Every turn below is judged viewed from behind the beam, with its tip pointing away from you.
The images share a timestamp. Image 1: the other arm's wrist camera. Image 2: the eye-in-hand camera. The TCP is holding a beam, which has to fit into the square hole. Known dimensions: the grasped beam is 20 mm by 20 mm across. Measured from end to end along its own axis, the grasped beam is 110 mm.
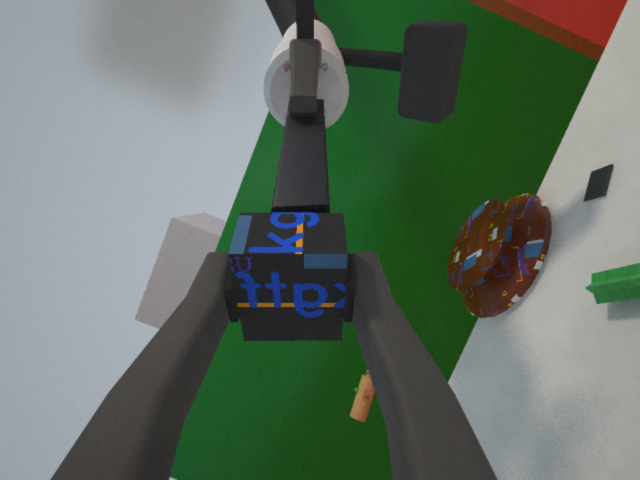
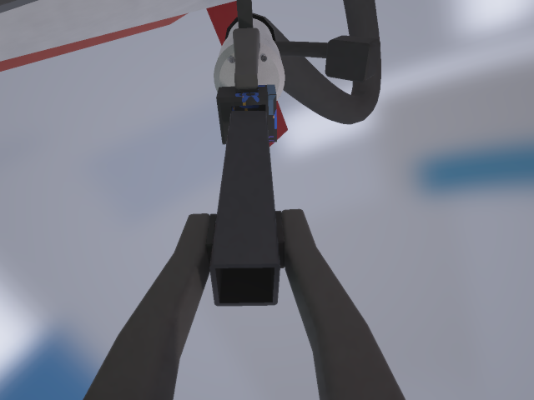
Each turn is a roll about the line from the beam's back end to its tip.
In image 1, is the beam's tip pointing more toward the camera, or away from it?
toward
